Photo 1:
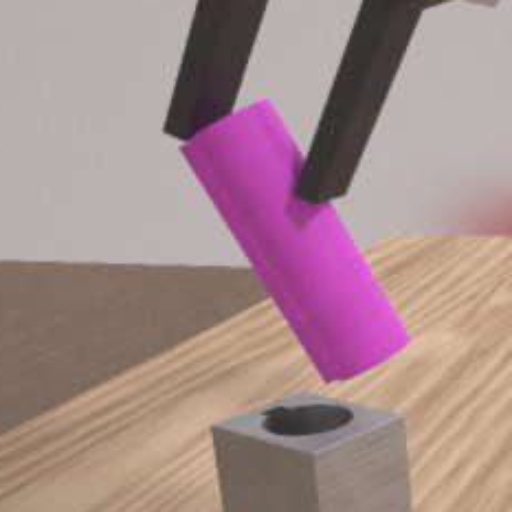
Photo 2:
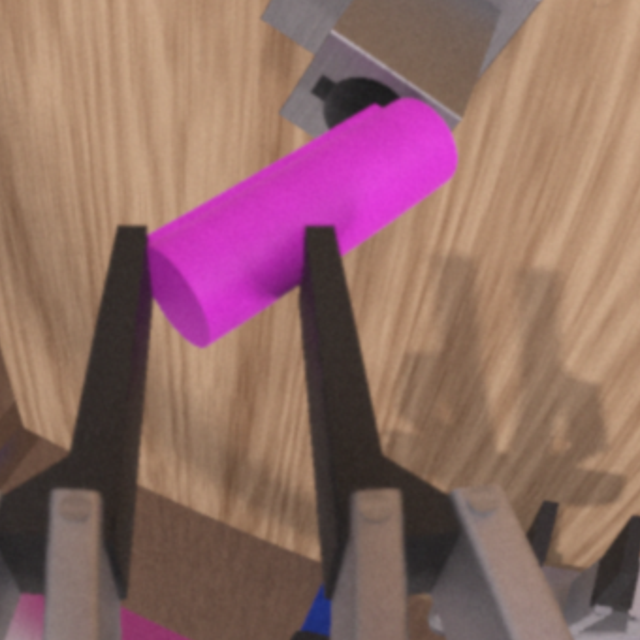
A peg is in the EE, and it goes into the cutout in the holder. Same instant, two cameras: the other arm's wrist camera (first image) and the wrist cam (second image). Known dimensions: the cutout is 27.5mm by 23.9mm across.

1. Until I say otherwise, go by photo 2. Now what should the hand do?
Swing the peg's tail end 24 deg to the right and 10 deg toward the viewer, pivoting on its leading end. Twist it 25 deg clockwise, as seen from its tail end. Shift the peg 14.7 mm to the left and 12.0 mm away from the viewer. Then slide it straight in.
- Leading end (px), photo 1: (374, 359)
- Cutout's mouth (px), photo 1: (308, 419)
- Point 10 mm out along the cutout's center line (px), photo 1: (303, 384)
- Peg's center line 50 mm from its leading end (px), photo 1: (273, 193)
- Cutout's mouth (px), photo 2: (365, 117)
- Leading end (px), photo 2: (419, 142)
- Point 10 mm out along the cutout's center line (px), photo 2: (353, 138)
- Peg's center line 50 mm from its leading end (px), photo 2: (256, 247)
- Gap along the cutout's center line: 15.0 mm
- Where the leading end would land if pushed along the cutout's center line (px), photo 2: (434, 109)
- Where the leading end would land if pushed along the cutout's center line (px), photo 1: (379, 412)

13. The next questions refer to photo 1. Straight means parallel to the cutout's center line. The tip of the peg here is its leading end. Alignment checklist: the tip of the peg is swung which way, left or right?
right

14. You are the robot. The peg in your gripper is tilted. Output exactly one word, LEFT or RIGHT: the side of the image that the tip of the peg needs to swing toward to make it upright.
LEFT
